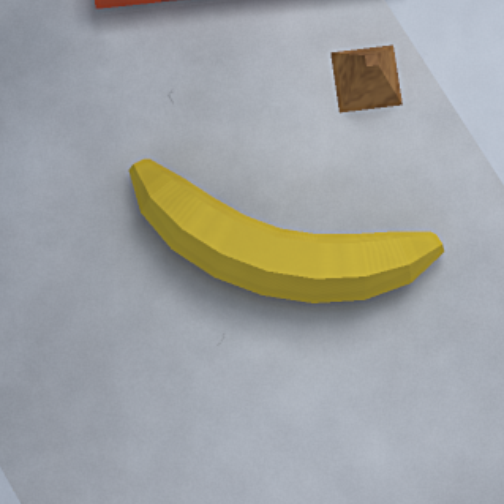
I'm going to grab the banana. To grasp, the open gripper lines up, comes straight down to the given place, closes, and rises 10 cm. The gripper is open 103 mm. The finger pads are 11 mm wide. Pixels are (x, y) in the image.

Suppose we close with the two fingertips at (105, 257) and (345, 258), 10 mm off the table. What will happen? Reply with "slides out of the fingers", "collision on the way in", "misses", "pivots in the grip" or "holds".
collision on the way in
